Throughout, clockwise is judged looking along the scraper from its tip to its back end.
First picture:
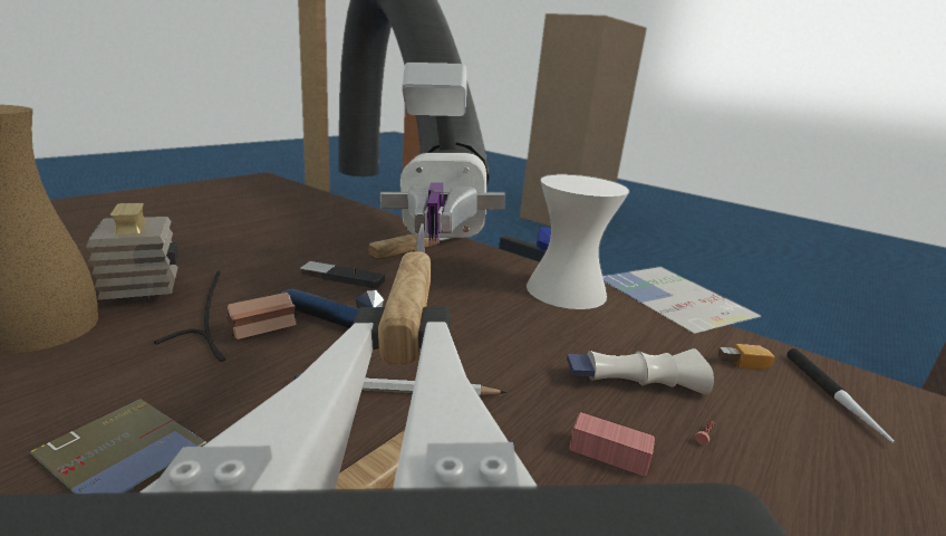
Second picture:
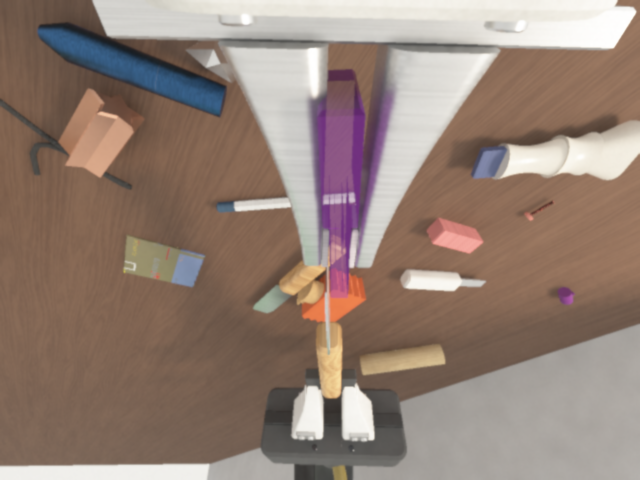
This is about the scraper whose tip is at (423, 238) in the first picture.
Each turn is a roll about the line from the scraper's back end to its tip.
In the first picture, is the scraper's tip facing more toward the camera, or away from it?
away
